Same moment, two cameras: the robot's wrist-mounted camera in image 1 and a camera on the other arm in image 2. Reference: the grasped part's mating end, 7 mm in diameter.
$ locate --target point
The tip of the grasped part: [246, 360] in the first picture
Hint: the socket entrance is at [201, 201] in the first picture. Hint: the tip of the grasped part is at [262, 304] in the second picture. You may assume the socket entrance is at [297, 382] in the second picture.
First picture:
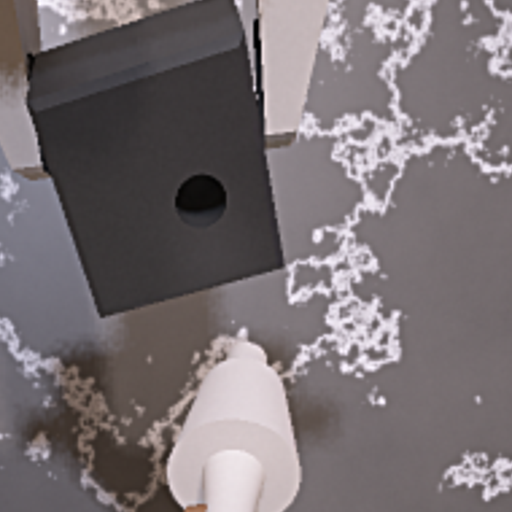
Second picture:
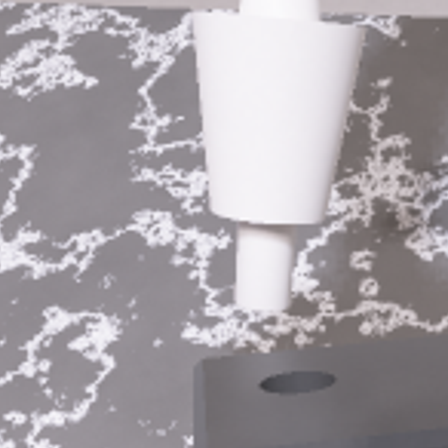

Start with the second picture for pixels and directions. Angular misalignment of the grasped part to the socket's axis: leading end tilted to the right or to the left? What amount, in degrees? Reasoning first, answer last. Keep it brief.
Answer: Leading end at [262, 304]
30 mm back along its center line: [278, 43]
If it were straight, that would be at [238, 43]
The difference has a component of 39.7 px to the right
At about 8.84 px/mm, that's 39.7 / 8.84 = 4.5 mm
Its rear end leans asin(4.5 / 30) = 9° that way, so its leading end points to the left
Answer: 9 degrees left

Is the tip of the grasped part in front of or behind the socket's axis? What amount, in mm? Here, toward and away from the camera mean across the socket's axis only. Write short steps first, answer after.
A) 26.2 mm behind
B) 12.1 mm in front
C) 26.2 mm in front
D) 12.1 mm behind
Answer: The second picture: leading end at [262, 304], socket at [297, 382]
The first picture: leading end at [246, 360], socket at [201, 201]
Let g be the gap along the axis, d the offset away from the second picture's camera, and s the offset to the right in the second picture
s ≈ -3.1 mm
In the second picture it looks 9.9 mm out along the axis: 0.96 g + 0.28 d = 9.9
In the first picture it looks 25.3 mm out along the axis: 0.37 g + 0.93 d + 0.02 s = 25.3
Solving: g = 2.7 mm, d = 26.2 mm
Answer: A
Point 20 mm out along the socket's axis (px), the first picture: [209, 261]
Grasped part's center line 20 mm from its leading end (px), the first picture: [238, 427]
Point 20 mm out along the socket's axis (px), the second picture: [281, 178]
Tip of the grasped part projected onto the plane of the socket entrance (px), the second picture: [264, 324]
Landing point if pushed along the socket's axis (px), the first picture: [244, 352]

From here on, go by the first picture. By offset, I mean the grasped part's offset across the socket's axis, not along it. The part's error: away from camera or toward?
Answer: Away from the camera.

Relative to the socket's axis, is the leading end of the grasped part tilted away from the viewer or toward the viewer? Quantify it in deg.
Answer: 2 degrees away

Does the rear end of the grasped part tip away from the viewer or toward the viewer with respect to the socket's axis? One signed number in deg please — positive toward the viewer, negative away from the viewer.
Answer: +2
